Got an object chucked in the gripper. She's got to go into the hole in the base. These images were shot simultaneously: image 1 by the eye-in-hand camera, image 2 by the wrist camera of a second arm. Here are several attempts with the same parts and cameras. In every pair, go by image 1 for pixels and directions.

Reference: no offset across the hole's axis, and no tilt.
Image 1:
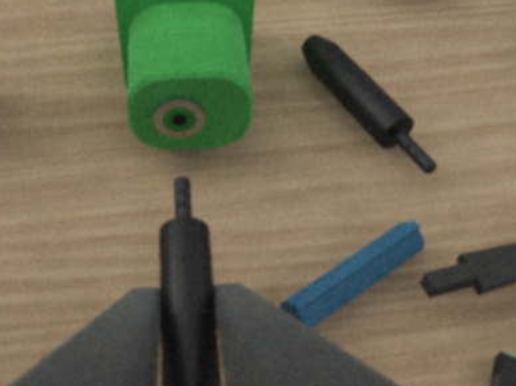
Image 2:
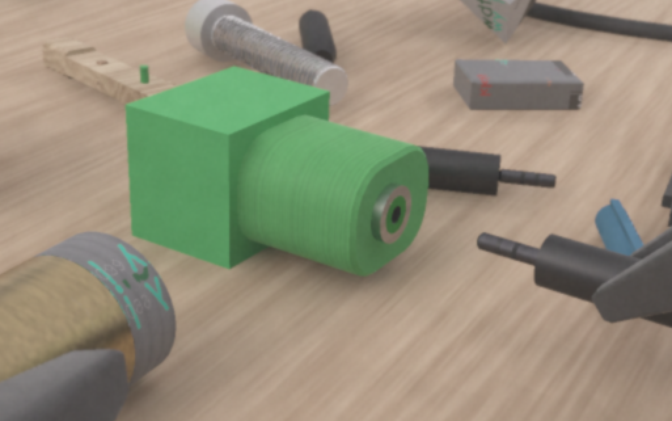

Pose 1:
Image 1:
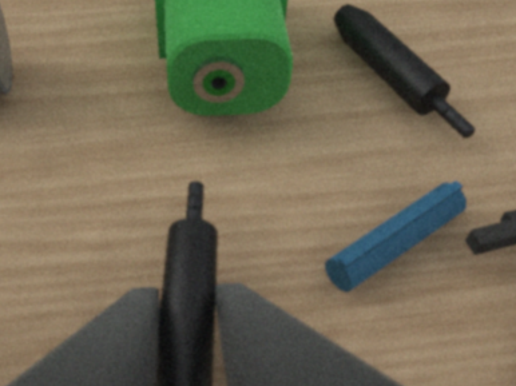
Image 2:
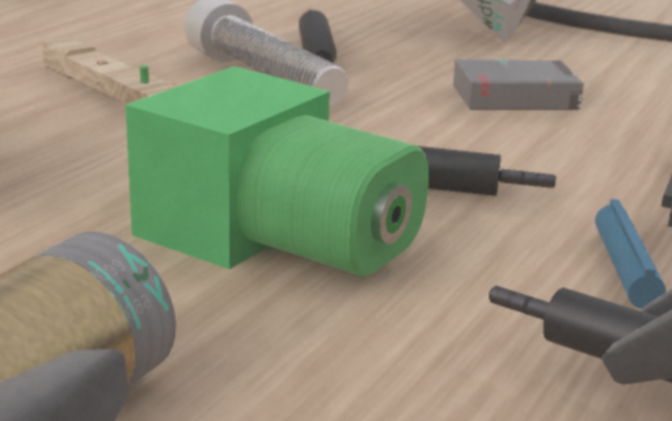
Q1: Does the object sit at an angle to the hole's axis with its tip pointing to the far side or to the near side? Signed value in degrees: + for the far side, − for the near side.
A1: 4

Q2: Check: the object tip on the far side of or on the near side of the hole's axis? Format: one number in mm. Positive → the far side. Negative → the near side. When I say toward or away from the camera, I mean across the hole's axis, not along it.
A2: 6.2

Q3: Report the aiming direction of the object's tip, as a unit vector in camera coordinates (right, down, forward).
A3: [0.04, -0.77, 0.63]

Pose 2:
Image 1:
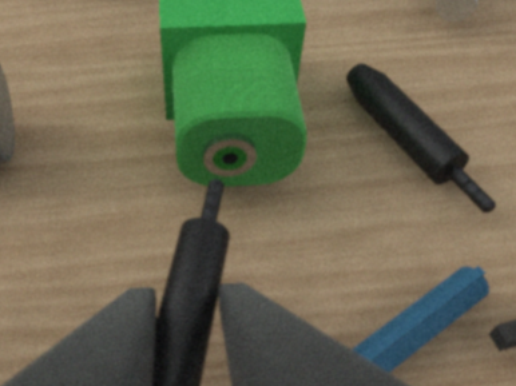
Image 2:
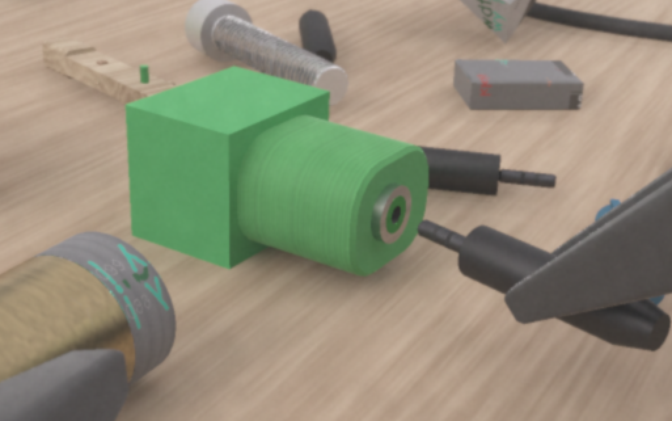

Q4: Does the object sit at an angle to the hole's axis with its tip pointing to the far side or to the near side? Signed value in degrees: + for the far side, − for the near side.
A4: 2

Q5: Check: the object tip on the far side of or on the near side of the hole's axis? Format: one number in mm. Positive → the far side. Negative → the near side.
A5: -1.2

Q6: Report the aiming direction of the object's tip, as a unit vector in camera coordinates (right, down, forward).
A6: [0.19, -0.78, 0.59]

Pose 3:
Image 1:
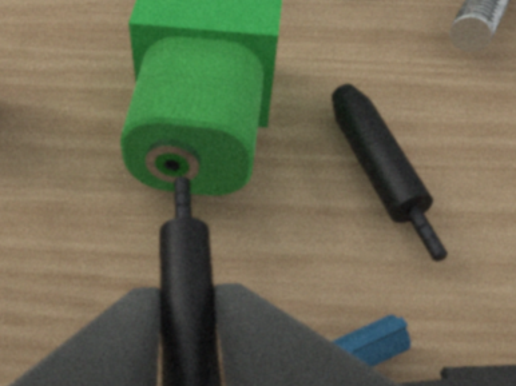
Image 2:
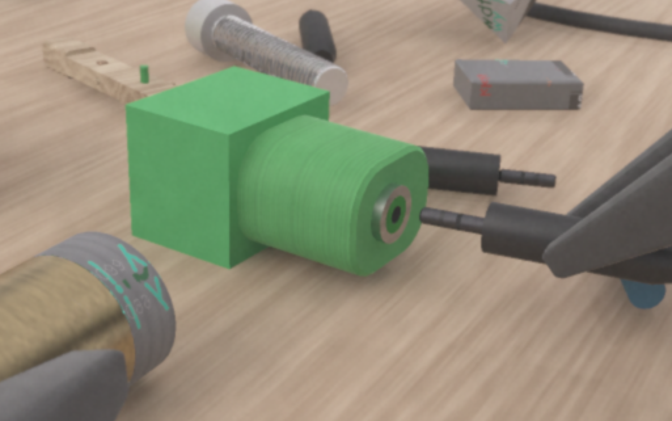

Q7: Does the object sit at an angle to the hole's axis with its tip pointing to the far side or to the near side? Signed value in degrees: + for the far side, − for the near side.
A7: 3

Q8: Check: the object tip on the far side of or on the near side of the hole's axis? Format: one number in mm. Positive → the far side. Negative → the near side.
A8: -0.6

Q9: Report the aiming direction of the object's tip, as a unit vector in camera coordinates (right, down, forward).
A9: [-0.05, -0.81, 0.59]

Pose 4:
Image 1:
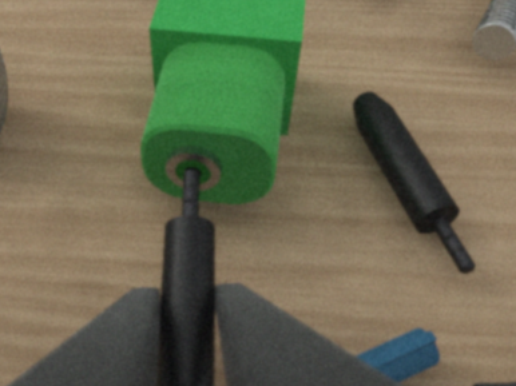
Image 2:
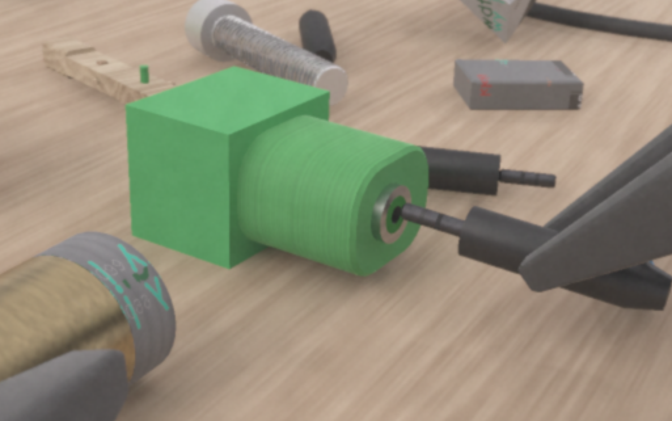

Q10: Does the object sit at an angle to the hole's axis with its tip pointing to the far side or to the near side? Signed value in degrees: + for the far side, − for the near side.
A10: -4

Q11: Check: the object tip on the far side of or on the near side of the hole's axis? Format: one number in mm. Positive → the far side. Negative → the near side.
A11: -1.4

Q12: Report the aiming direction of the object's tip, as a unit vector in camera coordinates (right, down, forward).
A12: [0.02, -0.85, 0.52]
